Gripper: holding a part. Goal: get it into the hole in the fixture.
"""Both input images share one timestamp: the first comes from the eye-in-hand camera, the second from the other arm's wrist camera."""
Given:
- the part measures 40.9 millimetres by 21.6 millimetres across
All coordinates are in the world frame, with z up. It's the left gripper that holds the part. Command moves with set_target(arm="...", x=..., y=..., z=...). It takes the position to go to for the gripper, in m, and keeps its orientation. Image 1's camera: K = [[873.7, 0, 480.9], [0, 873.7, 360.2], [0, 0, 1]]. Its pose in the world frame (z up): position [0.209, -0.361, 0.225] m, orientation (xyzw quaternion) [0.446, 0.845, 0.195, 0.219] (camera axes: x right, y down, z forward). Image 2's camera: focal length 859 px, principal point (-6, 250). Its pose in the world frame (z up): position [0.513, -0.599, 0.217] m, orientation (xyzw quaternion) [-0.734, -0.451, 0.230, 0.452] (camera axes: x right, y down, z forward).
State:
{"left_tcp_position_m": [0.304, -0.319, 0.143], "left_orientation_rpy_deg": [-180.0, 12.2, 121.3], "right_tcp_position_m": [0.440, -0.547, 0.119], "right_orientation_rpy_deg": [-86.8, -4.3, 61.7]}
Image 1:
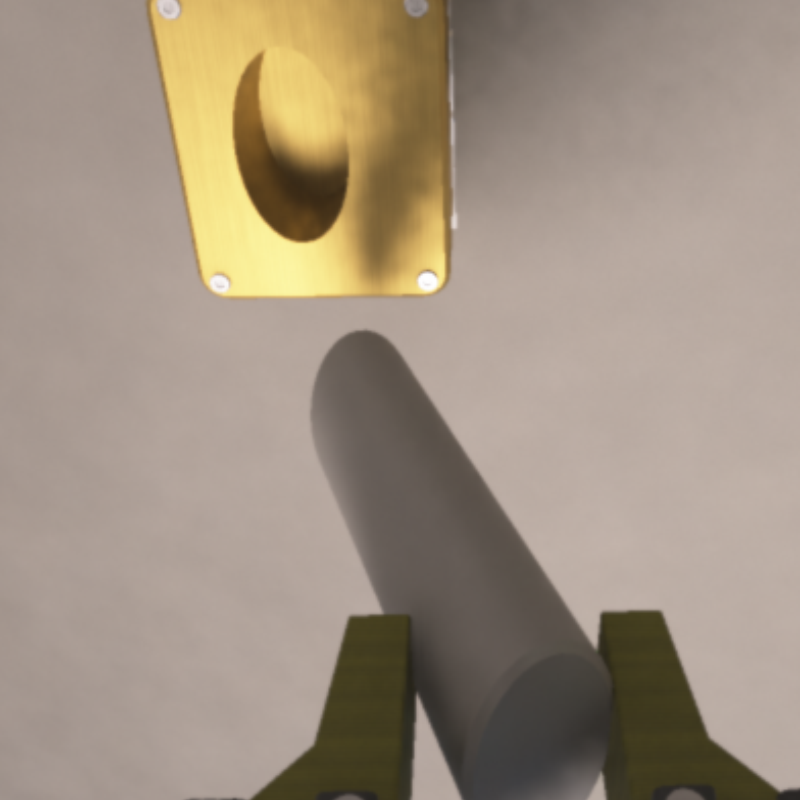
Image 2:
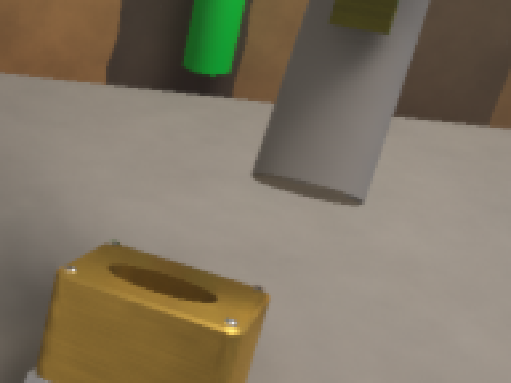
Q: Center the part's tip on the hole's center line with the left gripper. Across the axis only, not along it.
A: set_target(arm="left", x=0.279, y=-0.354, z=0.147)
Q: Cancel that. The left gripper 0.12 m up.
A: set_target(arm="left", x=0.304, y=-0.319, z=0.263)
